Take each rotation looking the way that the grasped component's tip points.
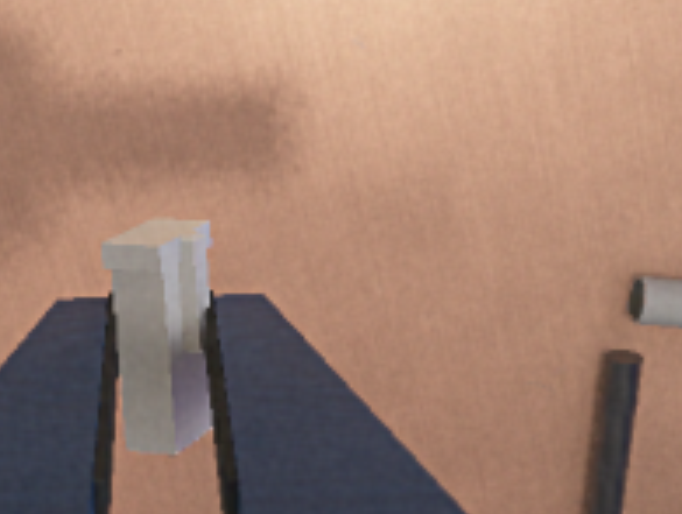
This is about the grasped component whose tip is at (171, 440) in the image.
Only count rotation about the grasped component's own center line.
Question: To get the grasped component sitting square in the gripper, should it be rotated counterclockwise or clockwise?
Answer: Counterclockwise

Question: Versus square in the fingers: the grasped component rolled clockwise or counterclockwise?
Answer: Clockwise

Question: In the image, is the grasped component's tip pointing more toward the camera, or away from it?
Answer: Away
